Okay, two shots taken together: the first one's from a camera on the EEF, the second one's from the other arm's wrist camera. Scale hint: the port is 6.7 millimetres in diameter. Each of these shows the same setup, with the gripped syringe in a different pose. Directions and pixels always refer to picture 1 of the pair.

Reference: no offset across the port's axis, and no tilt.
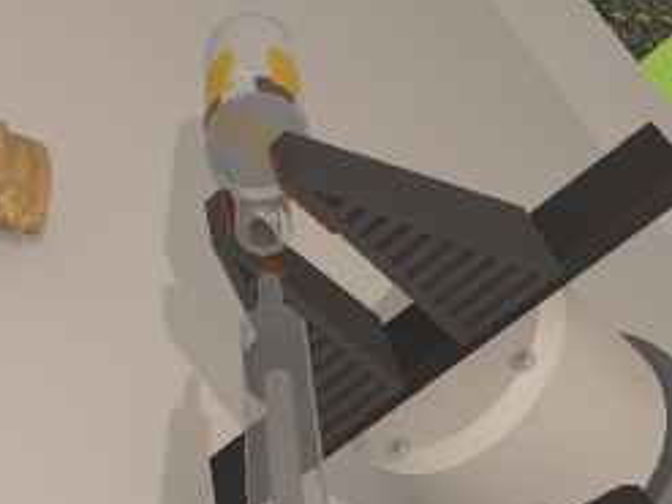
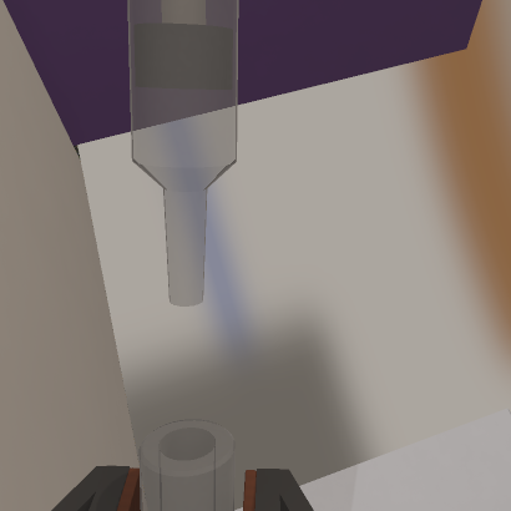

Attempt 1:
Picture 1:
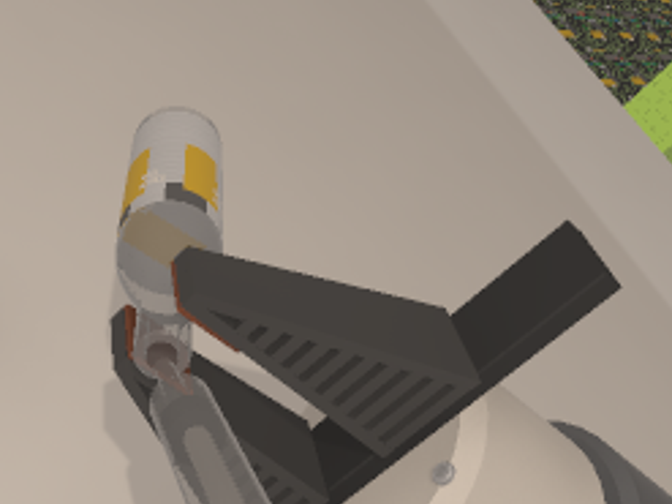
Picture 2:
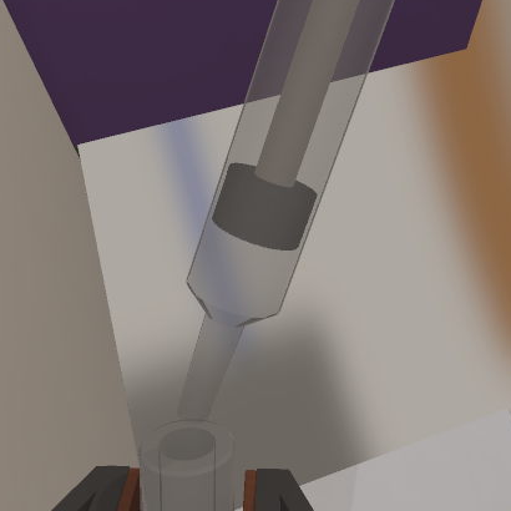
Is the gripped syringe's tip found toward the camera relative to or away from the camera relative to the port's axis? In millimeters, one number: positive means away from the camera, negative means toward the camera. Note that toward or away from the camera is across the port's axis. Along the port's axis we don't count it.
-0.4

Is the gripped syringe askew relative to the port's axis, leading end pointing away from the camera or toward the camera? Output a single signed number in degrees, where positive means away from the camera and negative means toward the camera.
13
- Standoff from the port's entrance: 4.0 mm

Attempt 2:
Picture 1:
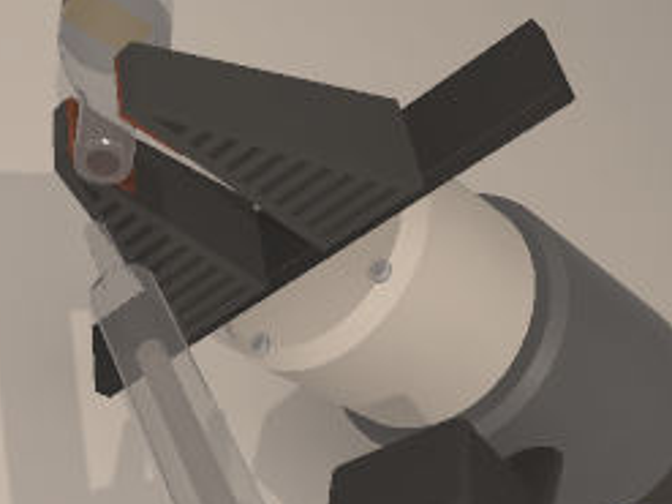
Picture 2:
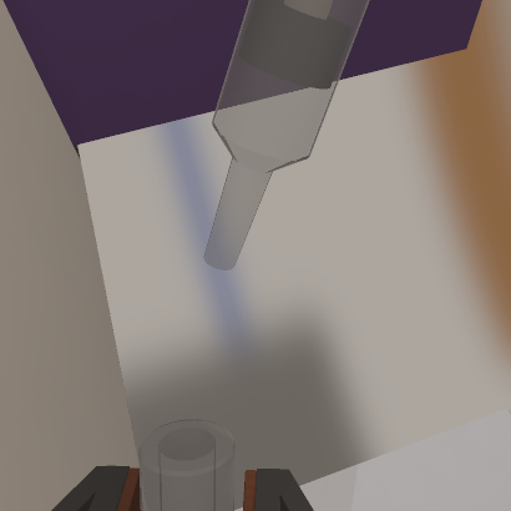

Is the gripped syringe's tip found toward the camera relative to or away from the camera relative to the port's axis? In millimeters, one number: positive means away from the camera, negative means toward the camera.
-4.6

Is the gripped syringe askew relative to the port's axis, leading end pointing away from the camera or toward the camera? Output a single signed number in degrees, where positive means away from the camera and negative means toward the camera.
7
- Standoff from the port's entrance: 21.6 mm

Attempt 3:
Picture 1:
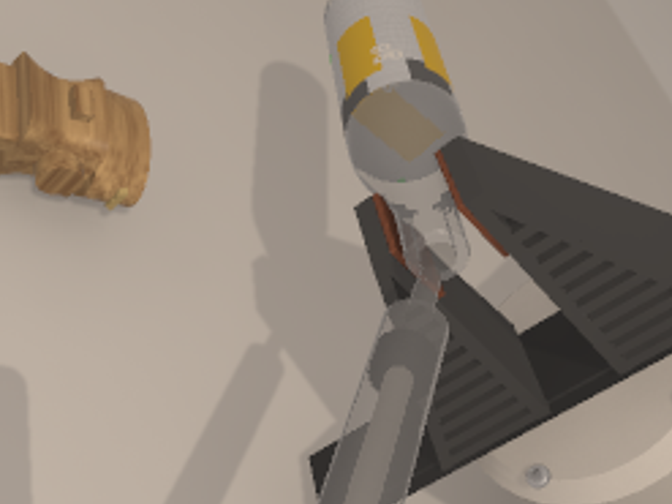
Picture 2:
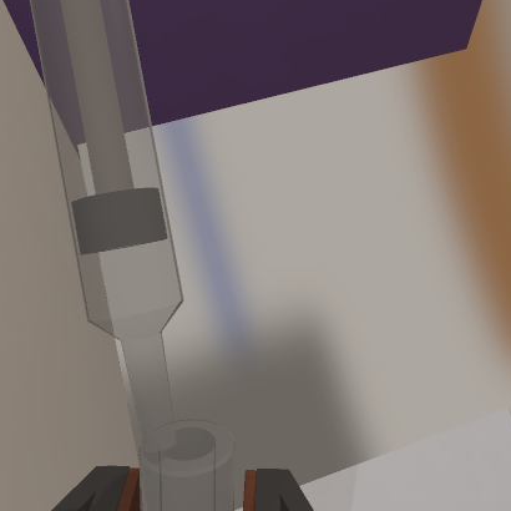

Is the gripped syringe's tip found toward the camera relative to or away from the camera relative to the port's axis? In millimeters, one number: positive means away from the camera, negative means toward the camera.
2.6

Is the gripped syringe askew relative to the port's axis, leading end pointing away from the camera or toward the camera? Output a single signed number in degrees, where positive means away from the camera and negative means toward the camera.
9
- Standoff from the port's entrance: 0.8 mm

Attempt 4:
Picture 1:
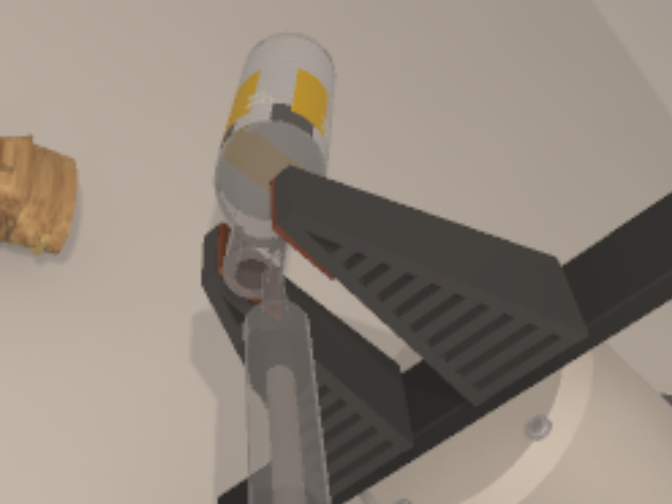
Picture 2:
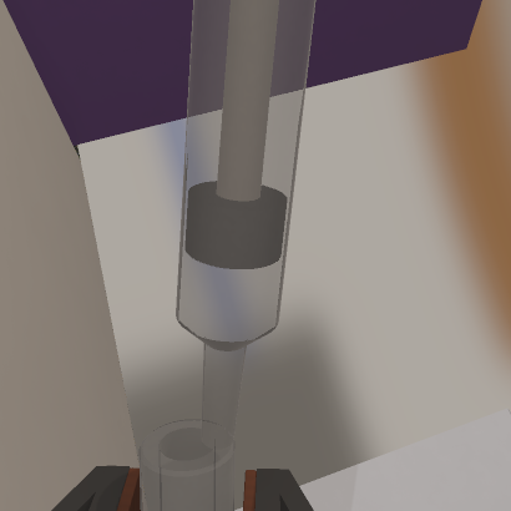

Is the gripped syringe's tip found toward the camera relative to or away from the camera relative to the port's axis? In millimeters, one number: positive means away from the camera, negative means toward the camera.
-1.8
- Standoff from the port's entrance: 1.9 mm
